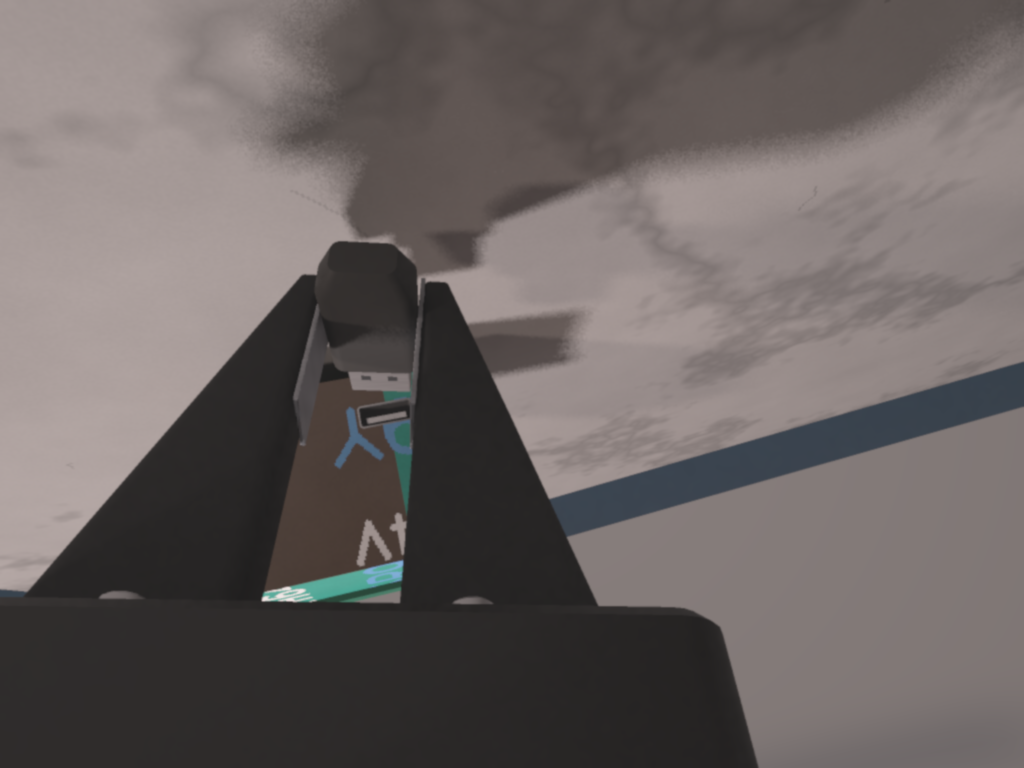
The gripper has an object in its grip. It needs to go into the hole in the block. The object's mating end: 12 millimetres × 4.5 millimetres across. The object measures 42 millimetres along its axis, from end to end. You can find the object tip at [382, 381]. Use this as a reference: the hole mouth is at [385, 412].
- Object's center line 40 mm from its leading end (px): [364, 265]
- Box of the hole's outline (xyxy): [358, 398, 413, 427]
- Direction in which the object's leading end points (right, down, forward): [-0.08, 0.48, 0.87]
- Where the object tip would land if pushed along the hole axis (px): [388, 426]
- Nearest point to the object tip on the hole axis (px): [379, 366]

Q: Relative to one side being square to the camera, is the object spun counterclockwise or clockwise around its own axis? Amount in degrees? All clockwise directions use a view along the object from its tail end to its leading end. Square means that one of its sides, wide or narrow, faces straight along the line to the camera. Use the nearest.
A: Clockwise, 12.3°

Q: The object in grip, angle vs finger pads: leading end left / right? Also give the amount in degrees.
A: Right, 1.2°

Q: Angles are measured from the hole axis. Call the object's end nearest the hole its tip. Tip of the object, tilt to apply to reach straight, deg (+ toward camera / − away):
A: -3.6°

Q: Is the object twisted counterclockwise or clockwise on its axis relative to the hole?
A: Clockwise

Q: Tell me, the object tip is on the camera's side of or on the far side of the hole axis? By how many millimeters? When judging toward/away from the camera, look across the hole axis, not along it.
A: Camera's side, 4 mm
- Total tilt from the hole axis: 3.7°
